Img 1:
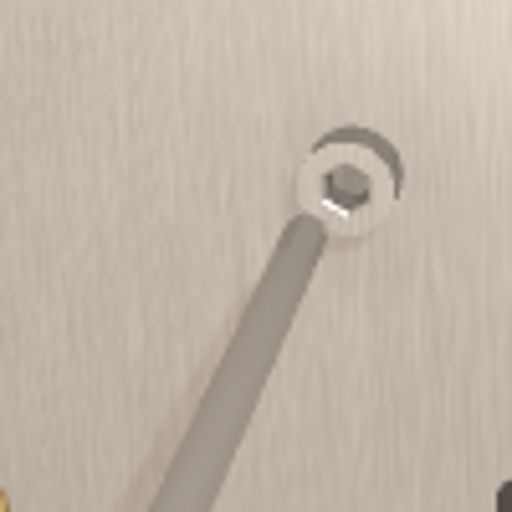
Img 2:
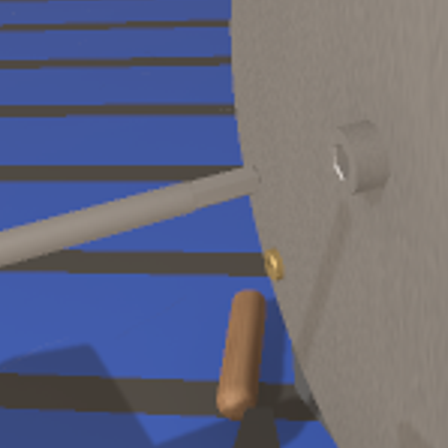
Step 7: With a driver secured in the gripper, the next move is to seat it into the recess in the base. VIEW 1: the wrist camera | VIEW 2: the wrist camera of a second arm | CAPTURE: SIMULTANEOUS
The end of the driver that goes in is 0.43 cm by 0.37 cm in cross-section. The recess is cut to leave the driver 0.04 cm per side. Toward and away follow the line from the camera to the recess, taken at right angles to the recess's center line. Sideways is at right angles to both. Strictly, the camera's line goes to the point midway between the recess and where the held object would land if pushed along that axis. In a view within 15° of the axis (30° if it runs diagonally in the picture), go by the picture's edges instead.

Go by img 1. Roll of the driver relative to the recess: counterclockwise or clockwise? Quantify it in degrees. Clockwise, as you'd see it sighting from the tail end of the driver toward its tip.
Can't tell exactly from this view: somewhere between 20° clockwise and 10° counterclockwise. I'd look again from closer, or from another side.
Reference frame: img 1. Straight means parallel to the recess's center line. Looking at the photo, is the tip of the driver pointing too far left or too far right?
It's pointing too far left.
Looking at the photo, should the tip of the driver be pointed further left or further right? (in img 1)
It should be pointed further right.
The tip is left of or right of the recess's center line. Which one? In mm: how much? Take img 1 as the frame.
left, 1.3 mm
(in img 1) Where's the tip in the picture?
(307, 231)
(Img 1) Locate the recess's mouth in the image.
(345, 189)
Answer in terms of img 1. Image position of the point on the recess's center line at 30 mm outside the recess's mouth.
(286, 298)
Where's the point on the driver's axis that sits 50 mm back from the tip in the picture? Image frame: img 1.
(205, 454)
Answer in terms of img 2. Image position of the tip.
(255, 178)
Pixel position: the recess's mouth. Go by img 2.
(340, 161)
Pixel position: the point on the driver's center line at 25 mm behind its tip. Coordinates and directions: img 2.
(80, 226)
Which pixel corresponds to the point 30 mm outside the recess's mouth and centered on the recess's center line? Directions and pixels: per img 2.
(138, 214)
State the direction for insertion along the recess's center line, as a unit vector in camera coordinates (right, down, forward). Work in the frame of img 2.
[0.90, -0.20, 0.38]
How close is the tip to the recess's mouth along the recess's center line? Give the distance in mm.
12.6 mm
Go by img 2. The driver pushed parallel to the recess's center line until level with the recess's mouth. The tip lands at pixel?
(336, 157)
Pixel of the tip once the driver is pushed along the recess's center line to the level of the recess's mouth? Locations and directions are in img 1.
(331, 188)
